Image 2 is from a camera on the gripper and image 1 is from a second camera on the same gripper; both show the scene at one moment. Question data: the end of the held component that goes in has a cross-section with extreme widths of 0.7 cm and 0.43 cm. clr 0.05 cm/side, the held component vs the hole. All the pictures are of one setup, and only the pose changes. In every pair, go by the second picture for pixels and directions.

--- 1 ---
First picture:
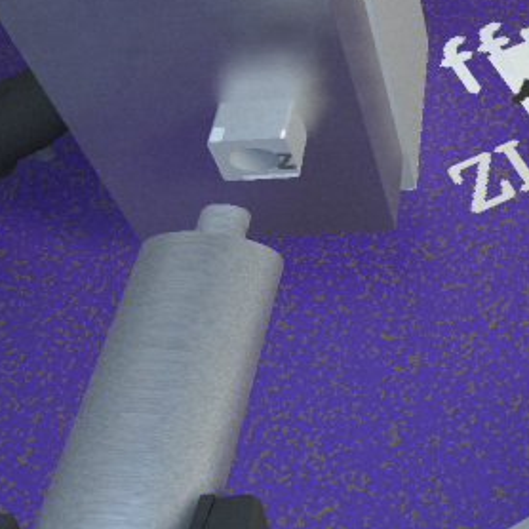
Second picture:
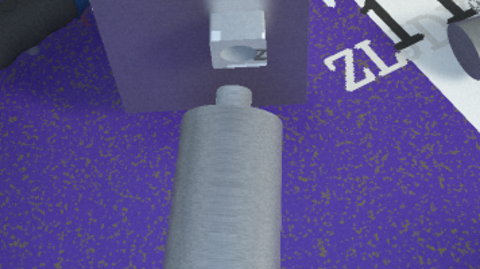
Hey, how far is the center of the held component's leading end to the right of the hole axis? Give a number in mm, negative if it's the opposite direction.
-1.1

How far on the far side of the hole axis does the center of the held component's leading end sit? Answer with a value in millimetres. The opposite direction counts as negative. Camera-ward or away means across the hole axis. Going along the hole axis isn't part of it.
-2.3
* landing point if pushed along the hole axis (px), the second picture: (233, 46)

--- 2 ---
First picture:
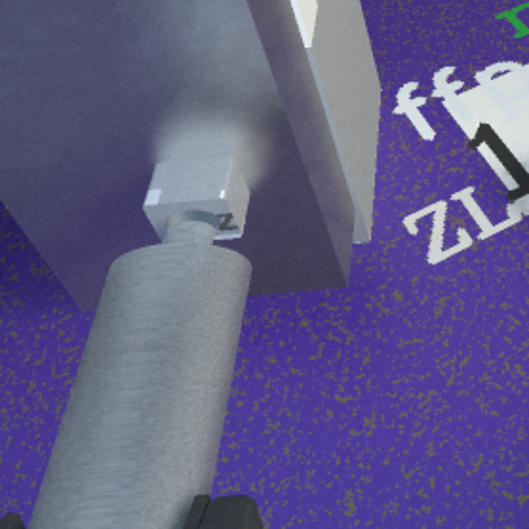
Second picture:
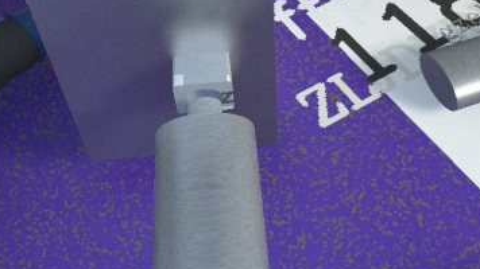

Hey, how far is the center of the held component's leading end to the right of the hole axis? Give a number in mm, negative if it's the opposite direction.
0.0

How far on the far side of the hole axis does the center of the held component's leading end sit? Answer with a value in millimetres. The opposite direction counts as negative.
0.0
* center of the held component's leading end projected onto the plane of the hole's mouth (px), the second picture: (203, 97)

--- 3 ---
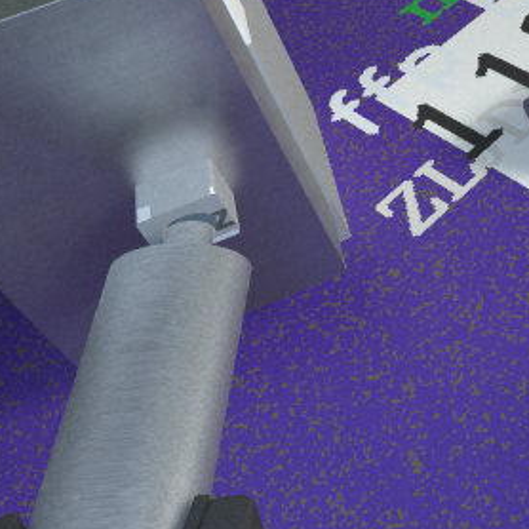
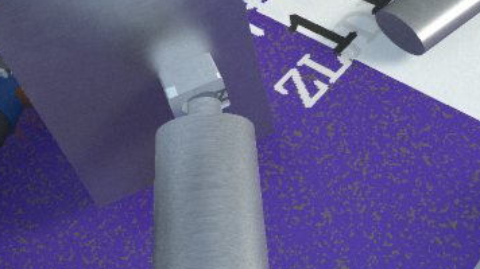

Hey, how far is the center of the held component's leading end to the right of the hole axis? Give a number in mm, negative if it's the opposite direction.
0.7

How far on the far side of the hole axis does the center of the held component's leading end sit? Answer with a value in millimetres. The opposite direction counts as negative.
-1.0
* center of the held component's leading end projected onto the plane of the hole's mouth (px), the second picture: (201, 97)

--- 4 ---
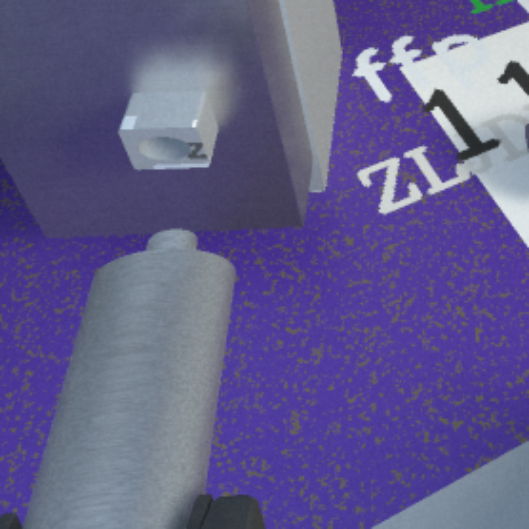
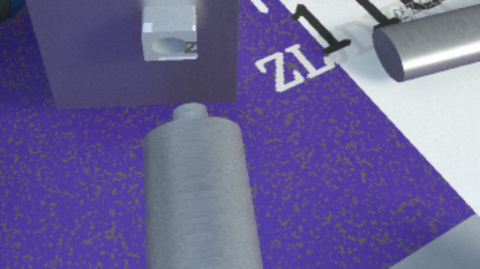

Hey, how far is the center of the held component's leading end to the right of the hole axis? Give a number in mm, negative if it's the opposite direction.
4.2

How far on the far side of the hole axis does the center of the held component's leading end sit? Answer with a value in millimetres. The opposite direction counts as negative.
2.0
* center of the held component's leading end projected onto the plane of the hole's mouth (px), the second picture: (188, 51)
